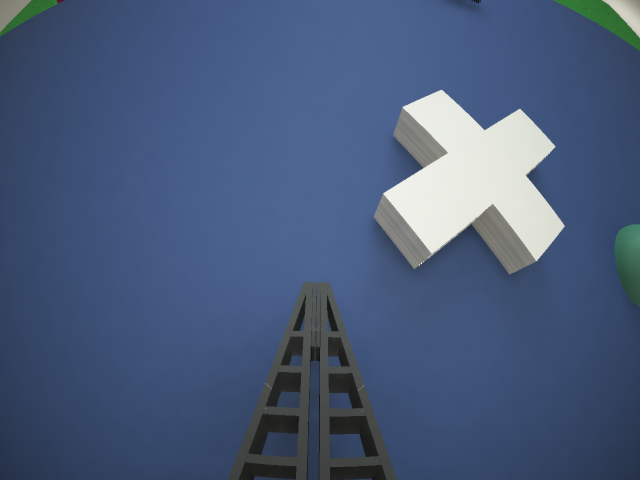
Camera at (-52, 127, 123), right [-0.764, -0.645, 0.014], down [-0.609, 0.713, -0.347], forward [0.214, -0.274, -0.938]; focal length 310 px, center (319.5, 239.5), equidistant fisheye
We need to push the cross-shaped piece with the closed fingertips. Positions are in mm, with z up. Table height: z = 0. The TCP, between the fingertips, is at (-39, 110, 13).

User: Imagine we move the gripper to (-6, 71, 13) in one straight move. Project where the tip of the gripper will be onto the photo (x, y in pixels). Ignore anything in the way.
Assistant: (318, 168)

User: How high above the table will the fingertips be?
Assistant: 13 mm

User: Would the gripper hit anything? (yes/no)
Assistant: no

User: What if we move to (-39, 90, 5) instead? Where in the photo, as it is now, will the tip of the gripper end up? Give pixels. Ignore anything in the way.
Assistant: (349, 256)

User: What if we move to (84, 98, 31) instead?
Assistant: (142, 93)
